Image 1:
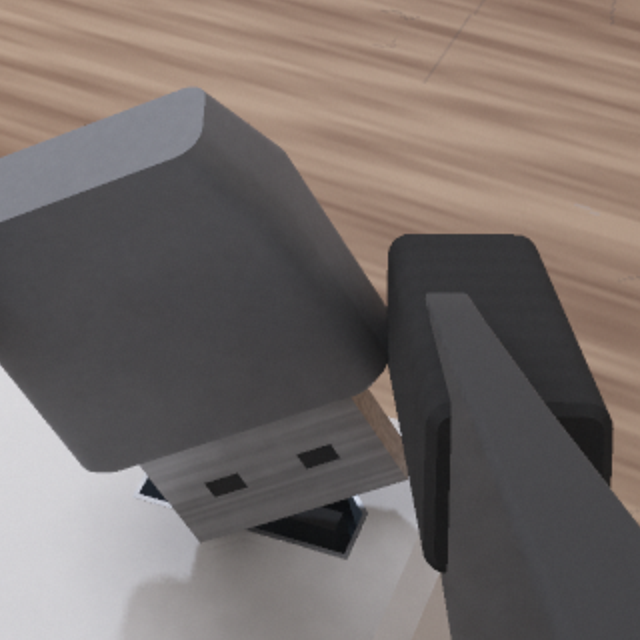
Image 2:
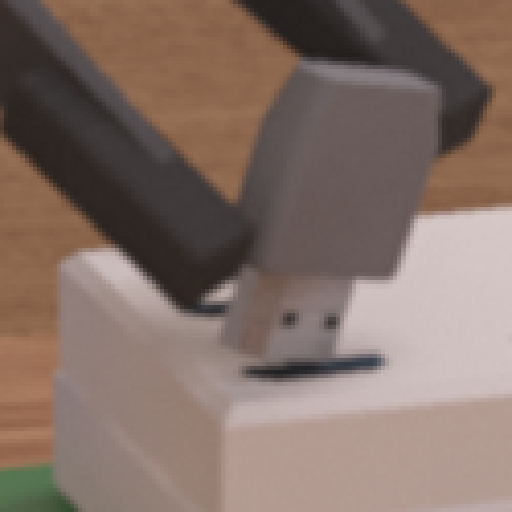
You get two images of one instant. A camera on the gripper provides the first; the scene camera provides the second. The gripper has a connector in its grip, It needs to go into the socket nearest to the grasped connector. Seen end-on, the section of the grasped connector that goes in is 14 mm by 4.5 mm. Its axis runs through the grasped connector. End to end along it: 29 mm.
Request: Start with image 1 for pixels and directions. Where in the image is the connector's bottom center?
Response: (305,485)
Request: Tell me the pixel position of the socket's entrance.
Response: (255,491)
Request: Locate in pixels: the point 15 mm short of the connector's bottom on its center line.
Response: (188,326)
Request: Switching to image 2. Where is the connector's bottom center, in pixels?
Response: (281,353)
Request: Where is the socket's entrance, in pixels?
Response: (316,368)
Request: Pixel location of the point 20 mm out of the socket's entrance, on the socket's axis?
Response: (320,173)
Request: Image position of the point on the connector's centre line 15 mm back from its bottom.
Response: (326,209)
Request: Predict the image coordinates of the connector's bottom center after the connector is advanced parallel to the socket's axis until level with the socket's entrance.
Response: (280,373)
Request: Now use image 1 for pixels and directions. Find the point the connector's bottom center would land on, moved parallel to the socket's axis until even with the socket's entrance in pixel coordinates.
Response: (311,504)
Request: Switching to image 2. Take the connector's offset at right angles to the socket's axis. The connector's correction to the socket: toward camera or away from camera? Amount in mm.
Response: Away from camera, 1.5 mm.
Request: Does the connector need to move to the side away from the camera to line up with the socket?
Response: Yes
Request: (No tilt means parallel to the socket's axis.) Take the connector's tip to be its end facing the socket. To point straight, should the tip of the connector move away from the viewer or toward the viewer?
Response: away
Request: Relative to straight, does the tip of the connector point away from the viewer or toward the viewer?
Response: toward
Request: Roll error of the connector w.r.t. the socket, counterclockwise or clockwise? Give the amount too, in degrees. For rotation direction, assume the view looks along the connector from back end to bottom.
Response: Counterclockwise, 25°
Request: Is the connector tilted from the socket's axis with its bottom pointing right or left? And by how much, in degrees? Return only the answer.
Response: Left, 16°
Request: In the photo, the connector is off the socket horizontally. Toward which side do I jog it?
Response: The right side
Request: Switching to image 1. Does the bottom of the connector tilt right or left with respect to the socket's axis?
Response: Right
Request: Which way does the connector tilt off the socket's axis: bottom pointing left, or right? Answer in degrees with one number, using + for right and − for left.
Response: 13
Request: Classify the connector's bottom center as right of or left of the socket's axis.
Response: Right
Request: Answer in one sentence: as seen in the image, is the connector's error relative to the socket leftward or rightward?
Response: Its error is rightward.
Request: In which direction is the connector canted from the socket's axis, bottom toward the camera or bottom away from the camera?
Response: Toward
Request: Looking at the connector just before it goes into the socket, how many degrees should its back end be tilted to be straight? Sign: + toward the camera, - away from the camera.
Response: +11°
